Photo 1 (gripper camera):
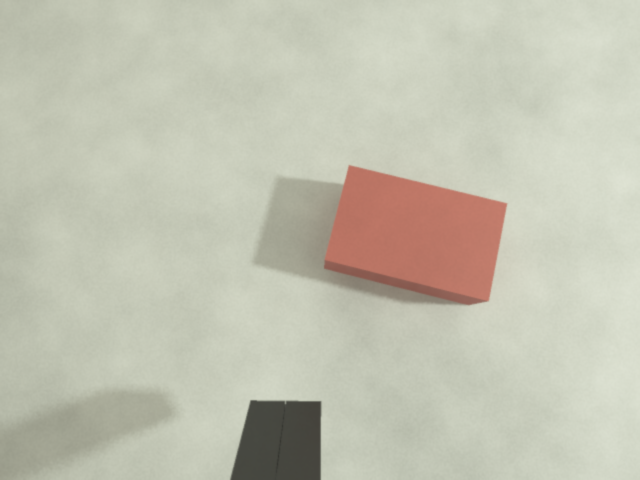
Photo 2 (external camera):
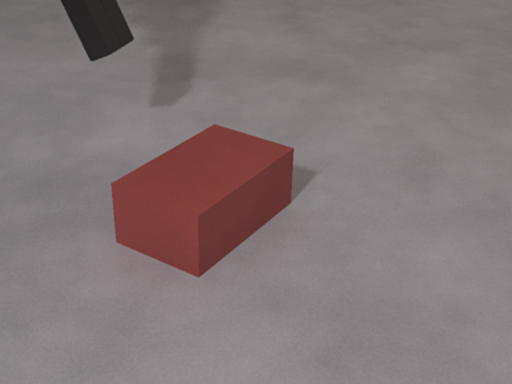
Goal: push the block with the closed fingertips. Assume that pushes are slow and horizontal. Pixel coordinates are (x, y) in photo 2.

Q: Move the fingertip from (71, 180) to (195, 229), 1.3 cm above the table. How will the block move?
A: It slides, and turns counterclockwise by about 45° (seen from above).
